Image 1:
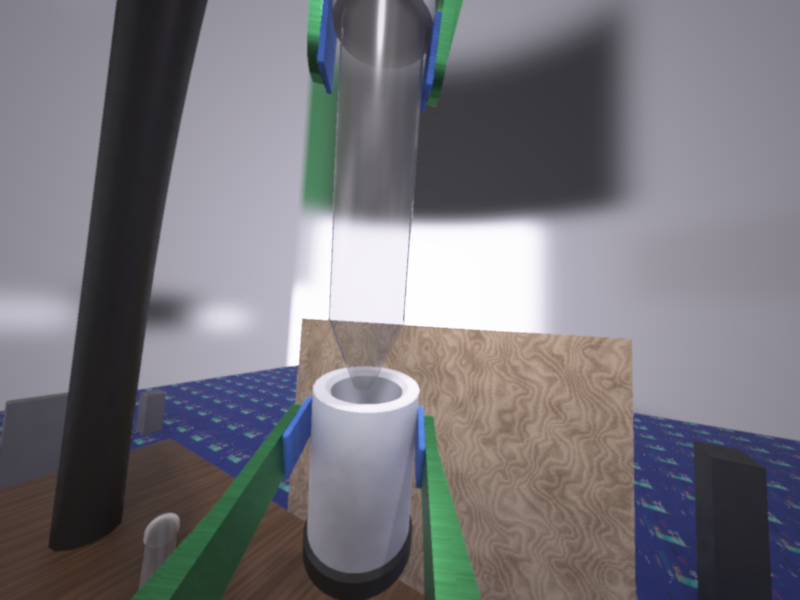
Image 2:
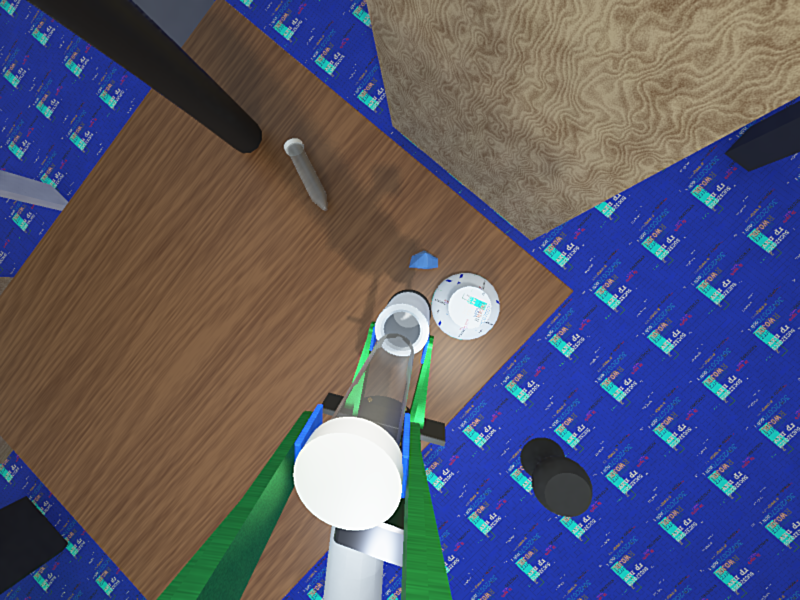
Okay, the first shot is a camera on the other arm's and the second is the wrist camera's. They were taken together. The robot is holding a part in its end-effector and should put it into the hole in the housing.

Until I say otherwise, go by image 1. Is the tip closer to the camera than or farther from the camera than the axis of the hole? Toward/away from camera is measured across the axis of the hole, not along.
Closer

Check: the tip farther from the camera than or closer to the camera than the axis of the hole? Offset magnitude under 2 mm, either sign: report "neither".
Closer

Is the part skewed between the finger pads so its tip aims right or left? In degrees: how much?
Right, 4 degrees
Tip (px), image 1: (363, 385)
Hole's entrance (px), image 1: (367, 384)
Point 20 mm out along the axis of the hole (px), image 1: (370, 333)
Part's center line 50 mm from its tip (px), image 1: (371, 243)
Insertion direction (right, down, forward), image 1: [-0.07, 0.99, 0.09]
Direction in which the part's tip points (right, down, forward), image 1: [-0.07, 0.99, 0.09]
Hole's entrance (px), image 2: (401, 330)
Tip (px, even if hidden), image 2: (398, 340)
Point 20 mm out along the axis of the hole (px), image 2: (398, 339)
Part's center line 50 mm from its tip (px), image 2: (387, 370)
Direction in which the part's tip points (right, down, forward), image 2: [0.12, -0.17, 0.98]
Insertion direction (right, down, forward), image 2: [0.12, -0.17, 0.98]
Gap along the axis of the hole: 0.26 cm
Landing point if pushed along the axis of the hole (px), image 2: (398, 339)
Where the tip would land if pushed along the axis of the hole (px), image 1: (362, 392)

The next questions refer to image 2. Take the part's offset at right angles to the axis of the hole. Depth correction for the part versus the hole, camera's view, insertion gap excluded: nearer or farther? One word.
nearer

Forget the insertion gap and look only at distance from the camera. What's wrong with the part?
Too far from the camera.
